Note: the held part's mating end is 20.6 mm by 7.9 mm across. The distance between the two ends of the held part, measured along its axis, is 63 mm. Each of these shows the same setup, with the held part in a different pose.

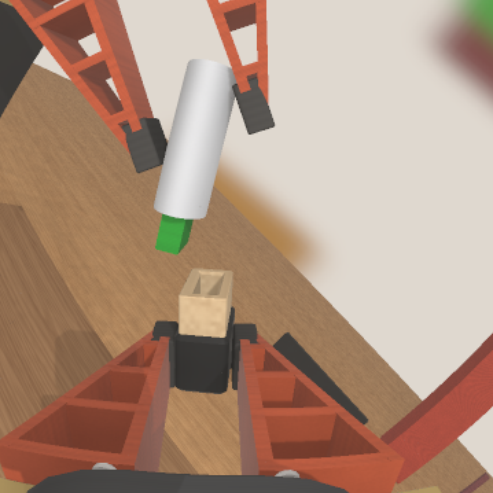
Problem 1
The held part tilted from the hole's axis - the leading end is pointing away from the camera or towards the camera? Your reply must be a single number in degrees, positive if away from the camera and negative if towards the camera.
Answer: -2
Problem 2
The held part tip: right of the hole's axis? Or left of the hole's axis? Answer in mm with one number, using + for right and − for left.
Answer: -12.9
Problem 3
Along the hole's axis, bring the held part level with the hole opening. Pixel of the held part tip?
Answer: (172, 279)

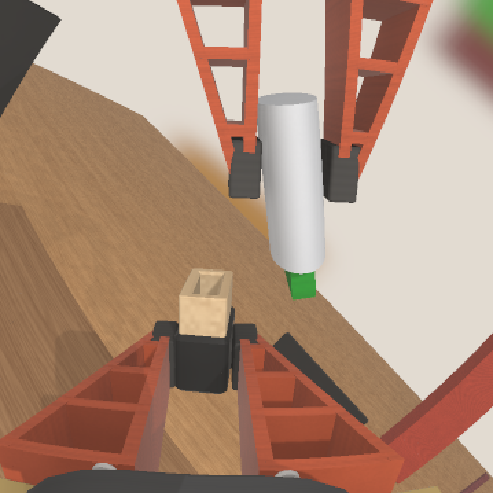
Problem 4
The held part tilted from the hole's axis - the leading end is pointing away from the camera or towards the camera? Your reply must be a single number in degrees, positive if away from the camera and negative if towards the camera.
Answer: 11
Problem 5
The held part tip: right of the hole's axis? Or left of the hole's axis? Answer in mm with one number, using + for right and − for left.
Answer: 32.1
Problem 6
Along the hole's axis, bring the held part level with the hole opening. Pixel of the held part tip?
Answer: (298, 291)

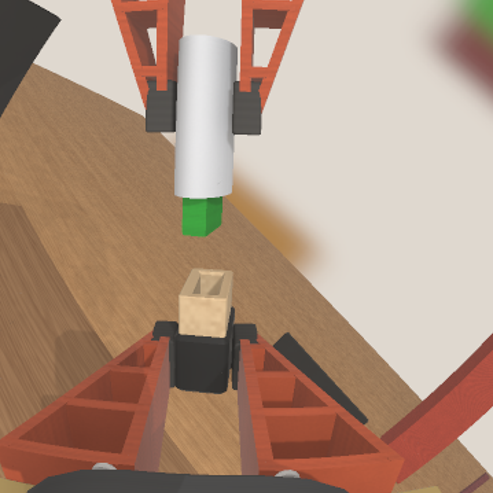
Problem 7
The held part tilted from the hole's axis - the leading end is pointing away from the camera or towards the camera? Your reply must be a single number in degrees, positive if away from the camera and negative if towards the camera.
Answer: -1
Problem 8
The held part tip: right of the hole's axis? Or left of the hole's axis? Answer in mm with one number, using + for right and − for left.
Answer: -2.2
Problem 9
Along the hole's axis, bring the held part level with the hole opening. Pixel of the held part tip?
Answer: (201, 282)
